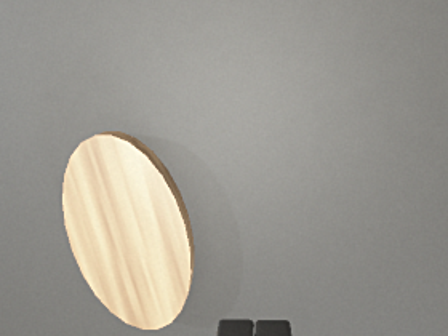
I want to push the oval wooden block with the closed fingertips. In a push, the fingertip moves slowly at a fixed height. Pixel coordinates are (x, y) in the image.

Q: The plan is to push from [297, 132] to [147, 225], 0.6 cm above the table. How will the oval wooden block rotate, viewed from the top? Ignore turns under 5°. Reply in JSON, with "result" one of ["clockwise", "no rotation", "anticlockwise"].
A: {"result": "no rotation"}
